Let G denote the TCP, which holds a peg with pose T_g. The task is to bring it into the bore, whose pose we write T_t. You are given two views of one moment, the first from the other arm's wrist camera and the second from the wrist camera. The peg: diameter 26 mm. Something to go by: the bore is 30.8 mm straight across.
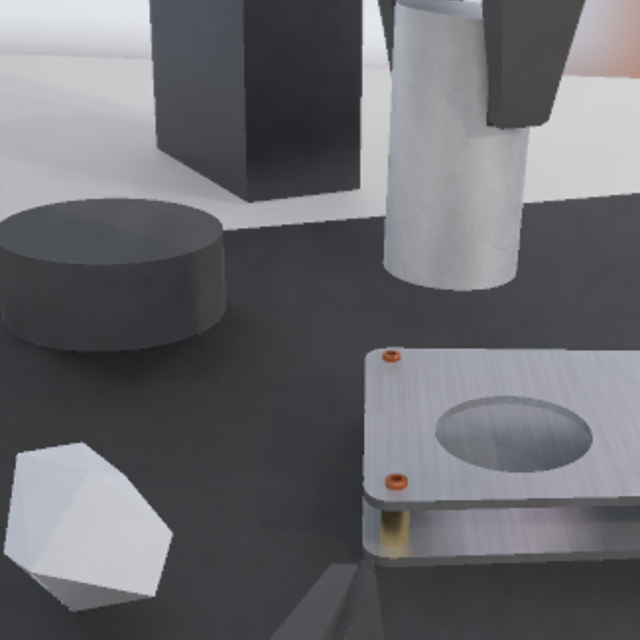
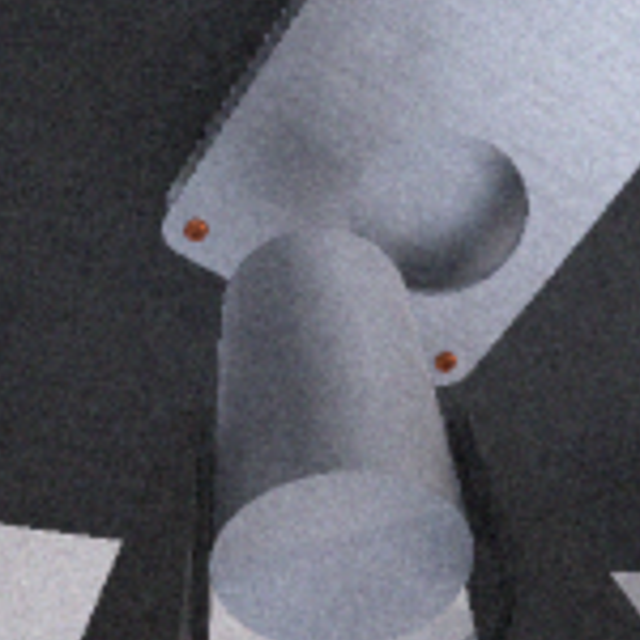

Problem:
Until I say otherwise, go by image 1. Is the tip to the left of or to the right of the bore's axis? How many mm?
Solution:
Left, 15 mm
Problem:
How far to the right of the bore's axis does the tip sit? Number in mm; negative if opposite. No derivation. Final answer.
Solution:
-15
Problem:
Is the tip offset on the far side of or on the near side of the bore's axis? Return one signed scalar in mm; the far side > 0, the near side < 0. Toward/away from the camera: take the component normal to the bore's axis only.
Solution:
17
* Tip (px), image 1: [450, 266]
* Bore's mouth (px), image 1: [514, 431]
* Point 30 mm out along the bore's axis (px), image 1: [526, 288]
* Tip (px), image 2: [315, 310]
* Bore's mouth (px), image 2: [439, 217]
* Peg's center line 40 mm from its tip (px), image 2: [336, 503]
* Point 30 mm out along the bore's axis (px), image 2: [475, 313]
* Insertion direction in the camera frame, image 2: [0.01, -0.43, 0.90]
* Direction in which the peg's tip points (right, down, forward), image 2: [0.01, -0.41, 0.91]
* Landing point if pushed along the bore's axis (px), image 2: [306, 223]
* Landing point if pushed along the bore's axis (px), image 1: [444, 389]
